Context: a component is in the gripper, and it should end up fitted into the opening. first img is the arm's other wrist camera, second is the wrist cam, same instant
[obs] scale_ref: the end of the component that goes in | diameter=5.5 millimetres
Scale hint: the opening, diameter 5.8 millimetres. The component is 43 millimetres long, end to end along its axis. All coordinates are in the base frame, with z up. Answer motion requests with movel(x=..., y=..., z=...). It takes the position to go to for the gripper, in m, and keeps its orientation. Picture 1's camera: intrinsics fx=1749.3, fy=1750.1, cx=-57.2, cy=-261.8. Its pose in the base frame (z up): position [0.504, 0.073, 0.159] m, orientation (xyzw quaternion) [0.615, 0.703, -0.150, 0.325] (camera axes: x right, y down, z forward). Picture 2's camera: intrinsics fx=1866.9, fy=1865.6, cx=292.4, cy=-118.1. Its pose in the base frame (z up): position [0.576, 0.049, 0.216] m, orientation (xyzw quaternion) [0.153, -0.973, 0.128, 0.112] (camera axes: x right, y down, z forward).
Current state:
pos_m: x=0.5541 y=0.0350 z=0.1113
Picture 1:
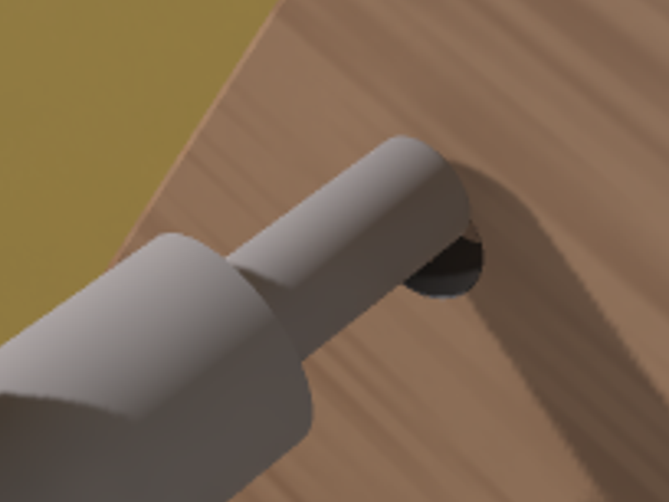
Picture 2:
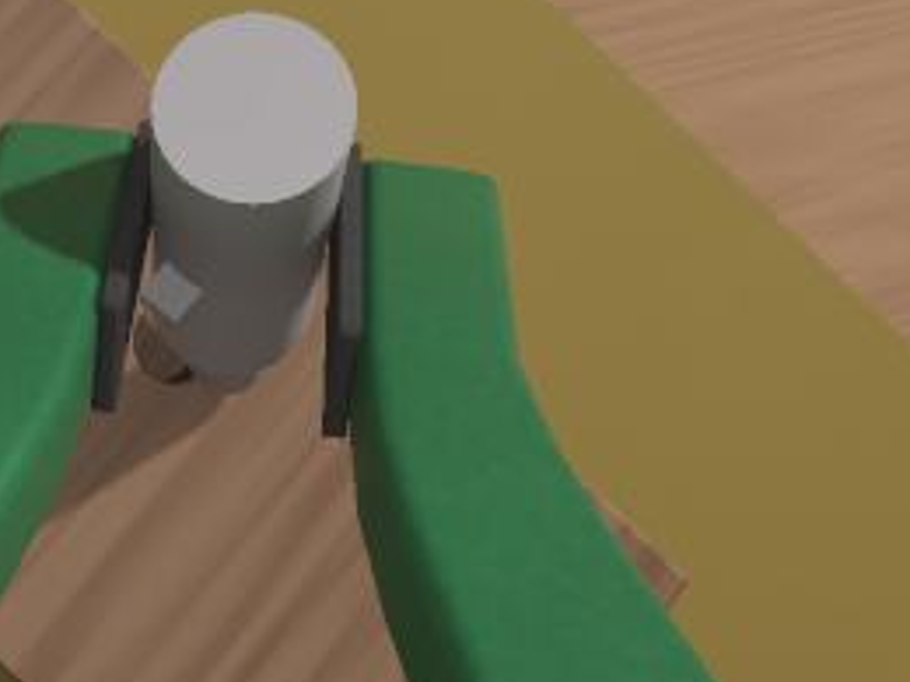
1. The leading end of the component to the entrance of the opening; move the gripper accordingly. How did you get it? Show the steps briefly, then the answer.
Now at x=0.5541 y=0.0350 z=0.1113
Move by x=0.0036 y=-0.0001 z=-0.0011
x: 0.5541 + 0.0036 = 0.5577
y: 0.0350 - 0.0001 = 0.0349
z: 0.1113 - 0.0011 = 0.1102
=> movel(x=0.5577, y=0.0349, z=0.1102)
